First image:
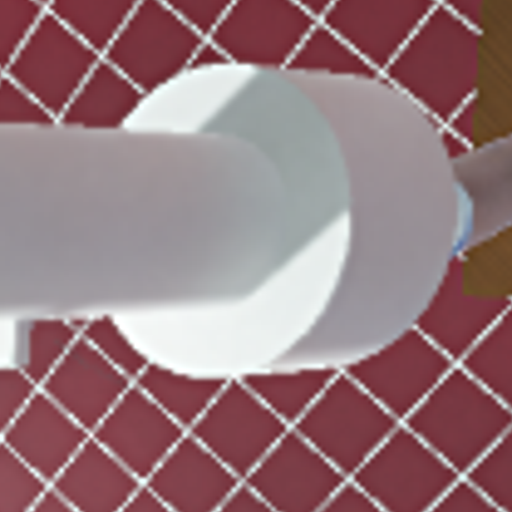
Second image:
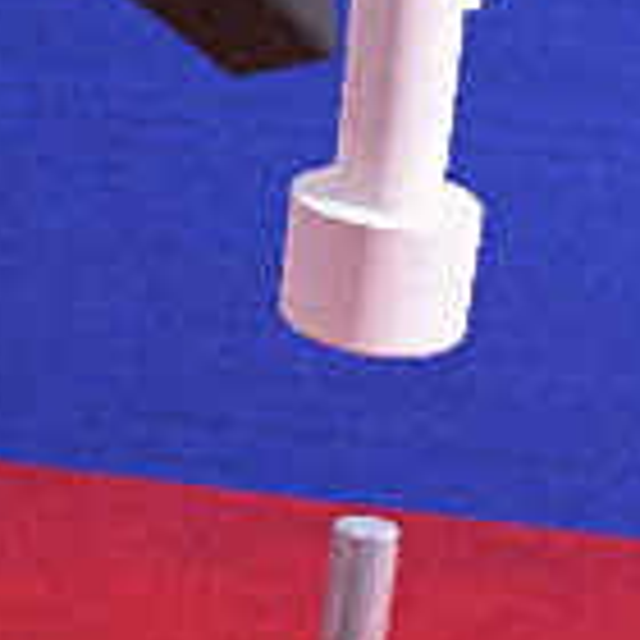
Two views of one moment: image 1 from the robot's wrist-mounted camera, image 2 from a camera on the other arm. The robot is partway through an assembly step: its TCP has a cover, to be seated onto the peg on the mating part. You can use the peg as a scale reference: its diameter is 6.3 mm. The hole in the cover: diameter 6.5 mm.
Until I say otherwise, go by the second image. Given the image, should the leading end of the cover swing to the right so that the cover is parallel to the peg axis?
Yes

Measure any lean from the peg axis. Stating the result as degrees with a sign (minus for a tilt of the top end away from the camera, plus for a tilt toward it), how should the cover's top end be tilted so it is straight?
-15°

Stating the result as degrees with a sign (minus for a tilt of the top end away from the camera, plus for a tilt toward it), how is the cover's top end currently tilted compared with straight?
+15°

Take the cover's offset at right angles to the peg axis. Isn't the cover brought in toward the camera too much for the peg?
Yes

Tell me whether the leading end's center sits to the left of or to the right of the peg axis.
Left

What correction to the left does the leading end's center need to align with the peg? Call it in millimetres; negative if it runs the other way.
-1.6
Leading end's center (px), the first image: [324, 223]
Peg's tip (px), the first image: [423, 220]
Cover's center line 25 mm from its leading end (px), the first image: [61, 223]
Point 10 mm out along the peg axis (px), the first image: [379, 241]
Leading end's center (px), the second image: [371, 318]
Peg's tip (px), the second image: [366, 524]
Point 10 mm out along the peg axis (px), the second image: [378, 420]
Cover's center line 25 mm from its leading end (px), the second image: [402, 48]
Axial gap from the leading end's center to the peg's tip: 19.6 mm
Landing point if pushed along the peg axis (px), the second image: [349, 527]
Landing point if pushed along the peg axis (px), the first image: [418, 184]
